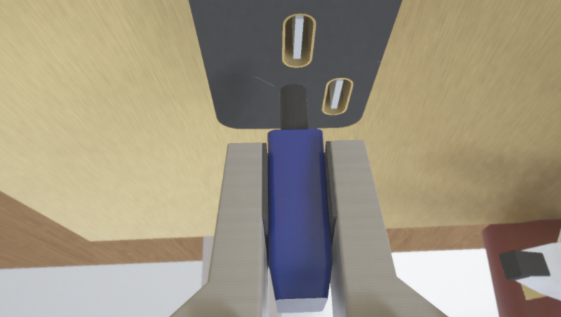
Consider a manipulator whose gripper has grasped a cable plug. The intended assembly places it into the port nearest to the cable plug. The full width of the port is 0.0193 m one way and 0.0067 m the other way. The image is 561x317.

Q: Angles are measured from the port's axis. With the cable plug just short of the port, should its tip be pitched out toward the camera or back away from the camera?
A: Out toward the camera
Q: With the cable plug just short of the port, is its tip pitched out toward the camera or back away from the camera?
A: Back away from the camera
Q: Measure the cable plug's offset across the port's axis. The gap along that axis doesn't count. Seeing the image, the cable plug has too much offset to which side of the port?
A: The left
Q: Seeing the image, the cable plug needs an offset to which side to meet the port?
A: The right
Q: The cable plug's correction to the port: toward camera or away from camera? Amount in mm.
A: Toward camera, 2.8 mm.
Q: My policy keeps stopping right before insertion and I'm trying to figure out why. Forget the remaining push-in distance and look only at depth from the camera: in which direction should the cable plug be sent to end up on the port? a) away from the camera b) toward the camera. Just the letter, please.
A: b
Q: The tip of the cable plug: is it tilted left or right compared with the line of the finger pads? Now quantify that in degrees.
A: 0 degrees
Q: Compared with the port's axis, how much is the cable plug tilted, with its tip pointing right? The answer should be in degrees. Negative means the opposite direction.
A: 0
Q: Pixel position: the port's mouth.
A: (298, 42)
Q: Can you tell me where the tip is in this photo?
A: (292, 106)
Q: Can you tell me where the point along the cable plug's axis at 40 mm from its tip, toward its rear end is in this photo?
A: (299, 273)
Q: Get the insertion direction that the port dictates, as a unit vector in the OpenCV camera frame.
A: [-0.03, -0.92, 0.40]
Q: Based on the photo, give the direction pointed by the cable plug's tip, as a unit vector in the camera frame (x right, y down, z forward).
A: [-0.03, -0.90, 0.43]
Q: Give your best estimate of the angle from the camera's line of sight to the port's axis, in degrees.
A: 51 degrees
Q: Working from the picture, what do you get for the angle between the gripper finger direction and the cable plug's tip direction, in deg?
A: 9 degrees
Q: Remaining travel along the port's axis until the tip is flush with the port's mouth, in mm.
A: 16.8 mm
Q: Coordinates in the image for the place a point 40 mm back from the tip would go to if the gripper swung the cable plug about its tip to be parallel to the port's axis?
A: (299, 274)
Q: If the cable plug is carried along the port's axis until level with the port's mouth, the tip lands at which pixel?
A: (290, 50)
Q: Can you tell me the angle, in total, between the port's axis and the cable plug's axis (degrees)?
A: 2 degrees
